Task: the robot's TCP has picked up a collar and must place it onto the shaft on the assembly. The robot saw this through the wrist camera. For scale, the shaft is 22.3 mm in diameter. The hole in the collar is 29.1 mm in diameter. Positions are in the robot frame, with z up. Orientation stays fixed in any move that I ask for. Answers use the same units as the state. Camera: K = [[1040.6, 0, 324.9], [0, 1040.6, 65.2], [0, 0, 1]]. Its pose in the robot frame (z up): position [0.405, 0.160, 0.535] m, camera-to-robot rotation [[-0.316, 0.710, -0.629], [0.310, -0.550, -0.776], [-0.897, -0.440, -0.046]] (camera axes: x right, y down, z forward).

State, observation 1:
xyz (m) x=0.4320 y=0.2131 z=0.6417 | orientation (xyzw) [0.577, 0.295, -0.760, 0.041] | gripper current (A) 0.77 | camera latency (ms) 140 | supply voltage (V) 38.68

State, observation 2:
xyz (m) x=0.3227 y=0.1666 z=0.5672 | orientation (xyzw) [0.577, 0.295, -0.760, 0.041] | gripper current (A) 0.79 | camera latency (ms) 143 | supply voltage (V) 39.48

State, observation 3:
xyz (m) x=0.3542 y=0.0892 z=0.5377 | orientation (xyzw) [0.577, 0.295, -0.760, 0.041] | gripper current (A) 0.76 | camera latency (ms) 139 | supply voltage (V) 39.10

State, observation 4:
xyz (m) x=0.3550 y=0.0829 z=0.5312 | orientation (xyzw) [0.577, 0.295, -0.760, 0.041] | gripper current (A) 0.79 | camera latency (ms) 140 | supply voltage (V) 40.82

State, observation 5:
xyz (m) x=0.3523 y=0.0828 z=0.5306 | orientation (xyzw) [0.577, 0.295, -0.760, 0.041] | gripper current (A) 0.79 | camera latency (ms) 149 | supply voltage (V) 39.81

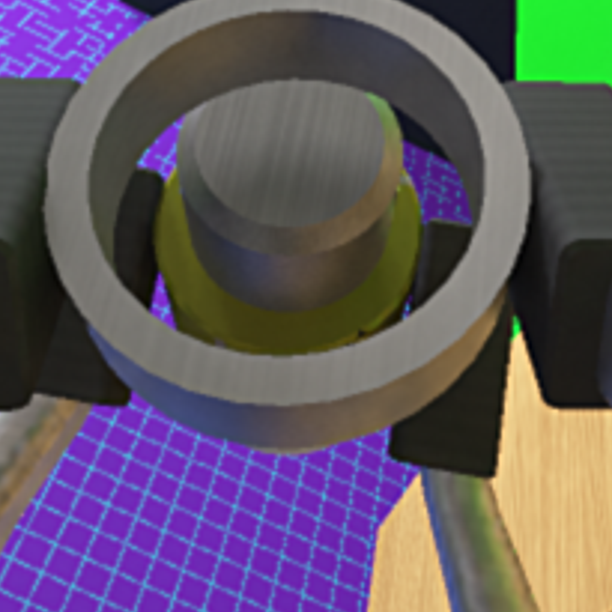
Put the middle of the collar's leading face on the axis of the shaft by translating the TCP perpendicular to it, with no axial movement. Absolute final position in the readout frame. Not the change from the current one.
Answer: x=0.3398 y=0.0833 z=0.5357
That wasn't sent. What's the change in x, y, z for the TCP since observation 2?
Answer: x=0.0296 y=-0.0838 z=-0.0366
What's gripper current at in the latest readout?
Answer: 0.79 A
